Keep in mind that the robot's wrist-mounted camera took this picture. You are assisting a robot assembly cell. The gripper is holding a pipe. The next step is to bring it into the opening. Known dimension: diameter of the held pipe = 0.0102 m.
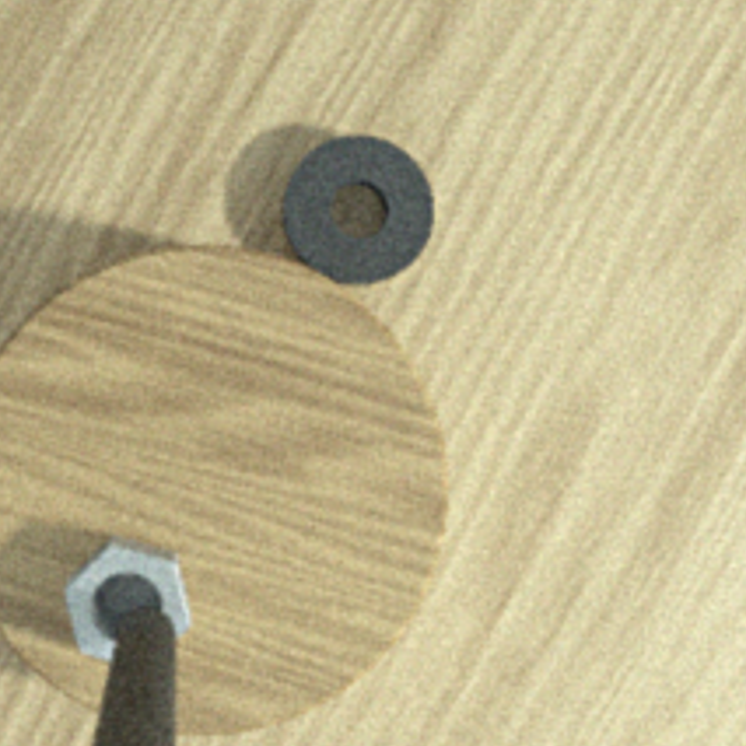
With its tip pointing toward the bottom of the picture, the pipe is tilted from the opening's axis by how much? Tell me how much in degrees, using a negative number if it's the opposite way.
1
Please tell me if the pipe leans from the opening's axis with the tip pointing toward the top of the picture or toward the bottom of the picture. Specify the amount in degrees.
1° down
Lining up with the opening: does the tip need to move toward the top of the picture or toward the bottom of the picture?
Up
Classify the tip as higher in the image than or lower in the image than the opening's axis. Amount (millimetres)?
3.4 mm lower
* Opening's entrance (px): (126, 608)
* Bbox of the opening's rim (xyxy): [90, 572, 163, 644]
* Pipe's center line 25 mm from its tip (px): (142, 667)
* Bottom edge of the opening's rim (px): (127, 644)
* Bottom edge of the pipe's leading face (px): (146, 665)
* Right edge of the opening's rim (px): (163, 608)
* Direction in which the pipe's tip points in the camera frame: [-0.02, -0.16, 0.99]
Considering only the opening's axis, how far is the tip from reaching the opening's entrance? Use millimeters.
Unclear when looking along the axis: about 0 to 23 mm. A side view would help.
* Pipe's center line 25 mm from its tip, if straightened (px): (141, 671)
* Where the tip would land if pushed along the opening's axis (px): (147, 627)
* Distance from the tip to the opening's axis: 5.0 mm
